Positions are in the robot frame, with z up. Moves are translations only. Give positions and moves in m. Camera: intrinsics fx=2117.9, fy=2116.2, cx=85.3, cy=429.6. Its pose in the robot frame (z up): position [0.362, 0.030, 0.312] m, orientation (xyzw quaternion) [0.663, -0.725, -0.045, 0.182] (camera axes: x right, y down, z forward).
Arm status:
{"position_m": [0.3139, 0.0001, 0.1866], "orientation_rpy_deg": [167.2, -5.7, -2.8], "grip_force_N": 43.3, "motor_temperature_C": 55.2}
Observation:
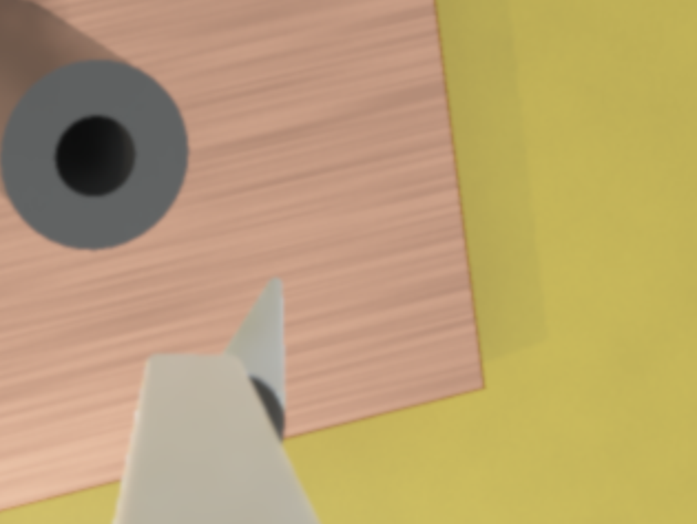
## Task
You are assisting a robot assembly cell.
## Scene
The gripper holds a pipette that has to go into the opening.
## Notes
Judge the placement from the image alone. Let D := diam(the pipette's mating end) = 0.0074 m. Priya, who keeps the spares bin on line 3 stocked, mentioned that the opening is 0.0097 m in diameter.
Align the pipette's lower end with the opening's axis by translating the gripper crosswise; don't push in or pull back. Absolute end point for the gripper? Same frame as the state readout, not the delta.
[0.3211, 0.0104, 0.1866]
